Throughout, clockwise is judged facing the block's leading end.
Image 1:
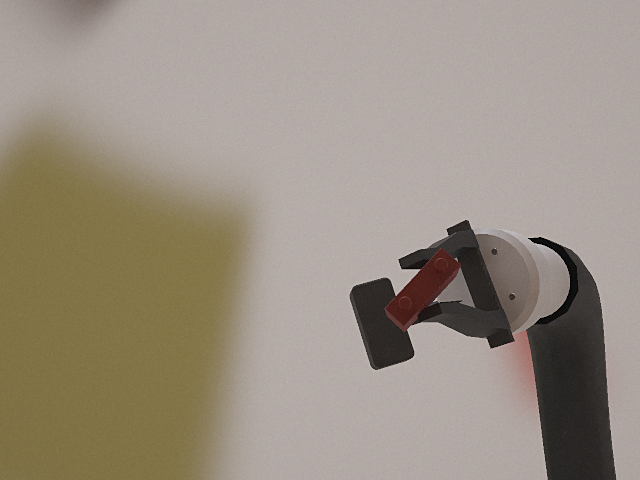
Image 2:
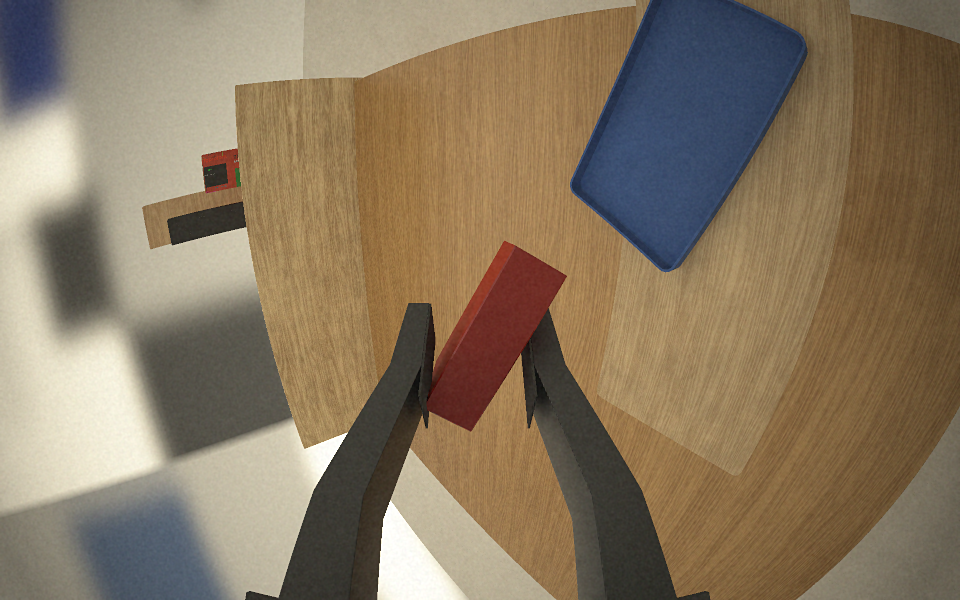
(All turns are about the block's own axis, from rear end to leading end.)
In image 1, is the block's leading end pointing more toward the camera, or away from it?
Toward
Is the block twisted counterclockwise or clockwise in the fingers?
Counterclockwise
